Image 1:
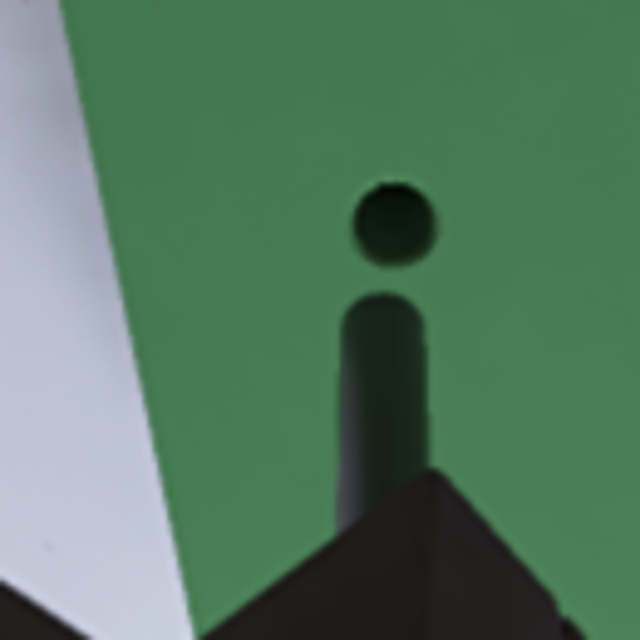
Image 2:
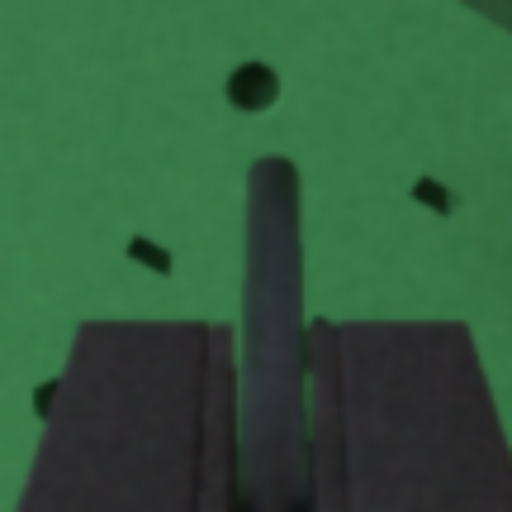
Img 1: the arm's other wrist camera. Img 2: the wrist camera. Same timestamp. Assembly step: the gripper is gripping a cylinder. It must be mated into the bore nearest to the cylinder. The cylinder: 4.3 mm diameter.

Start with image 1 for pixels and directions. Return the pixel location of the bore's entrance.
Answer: (393, 223)

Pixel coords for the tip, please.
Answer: (383, 332)

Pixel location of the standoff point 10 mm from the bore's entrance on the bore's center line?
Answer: (399, 296)

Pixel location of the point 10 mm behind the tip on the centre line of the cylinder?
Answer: (383, 421)

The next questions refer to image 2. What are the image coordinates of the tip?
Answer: (273, 180)

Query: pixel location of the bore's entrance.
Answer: (255, 89)

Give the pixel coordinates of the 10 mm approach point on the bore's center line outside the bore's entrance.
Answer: (253, 138)

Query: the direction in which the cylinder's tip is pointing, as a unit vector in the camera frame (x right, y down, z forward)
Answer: [0.00, -0.60, 0.80]

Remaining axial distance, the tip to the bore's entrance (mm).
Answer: 17.7 mm

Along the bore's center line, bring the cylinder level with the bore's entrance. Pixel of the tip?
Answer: (275, 90)

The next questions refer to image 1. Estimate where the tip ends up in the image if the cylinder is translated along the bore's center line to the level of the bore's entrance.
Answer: (374, 199)

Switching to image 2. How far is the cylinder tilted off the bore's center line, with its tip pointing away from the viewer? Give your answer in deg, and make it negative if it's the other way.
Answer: 1.3

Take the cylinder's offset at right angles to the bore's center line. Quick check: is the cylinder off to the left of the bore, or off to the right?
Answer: It's off to the right.

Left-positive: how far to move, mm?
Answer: 1.7 mm

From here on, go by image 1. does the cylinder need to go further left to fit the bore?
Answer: no
